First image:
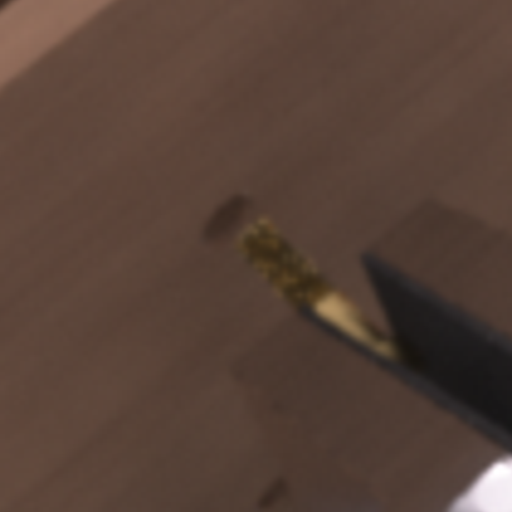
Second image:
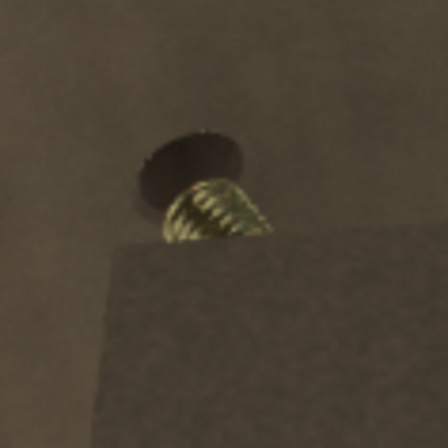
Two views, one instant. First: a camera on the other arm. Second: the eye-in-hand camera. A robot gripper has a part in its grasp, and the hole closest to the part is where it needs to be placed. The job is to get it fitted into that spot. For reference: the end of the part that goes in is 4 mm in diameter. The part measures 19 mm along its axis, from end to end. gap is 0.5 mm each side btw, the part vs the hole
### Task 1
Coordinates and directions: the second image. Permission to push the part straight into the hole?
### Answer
Not yet. Swing the part's back end 11° to the left, pivoting on its leading end. Move the part 0.06 cm further from the camera. Then guide it straight in.
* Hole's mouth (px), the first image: (227, 222)
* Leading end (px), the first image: (250, 233)
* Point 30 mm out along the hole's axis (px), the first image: (472, 442)
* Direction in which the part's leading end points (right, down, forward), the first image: [-0.70, -0.70, 0.11]
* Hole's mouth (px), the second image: (194, 180)
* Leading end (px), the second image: (201, 210)
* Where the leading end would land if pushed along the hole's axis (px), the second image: (185, 174)
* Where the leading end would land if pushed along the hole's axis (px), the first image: (231, 216)
